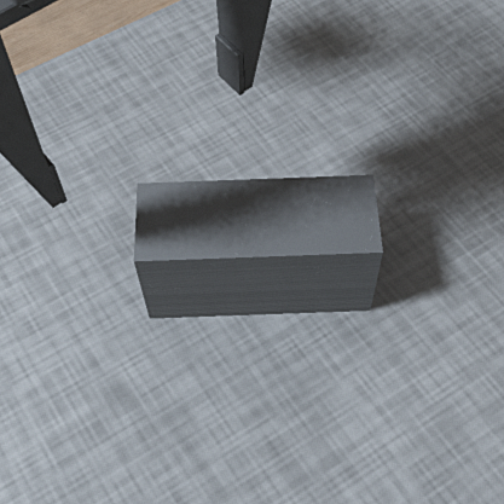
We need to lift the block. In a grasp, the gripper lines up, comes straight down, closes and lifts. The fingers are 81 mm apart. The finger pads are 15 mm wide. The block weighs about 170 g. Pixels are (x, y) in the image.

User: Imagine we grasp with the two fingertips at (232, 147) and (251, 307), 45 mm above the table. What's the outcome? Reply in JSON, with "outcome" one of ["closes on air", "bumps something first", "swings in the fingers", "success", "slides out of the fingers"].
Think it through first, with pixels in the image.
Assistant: Way in: clear.
The fingers overlap it by 4 mm from their tips.
Width at the pads: 39 mm
Once gripped, the pads press on it head-on.
Weight: about 170 g
Center of mass: (257, 249), 6 mm horizontally from the middle of where it's gripped
The pads can hold that.
Answer: {"outcome": "success"}
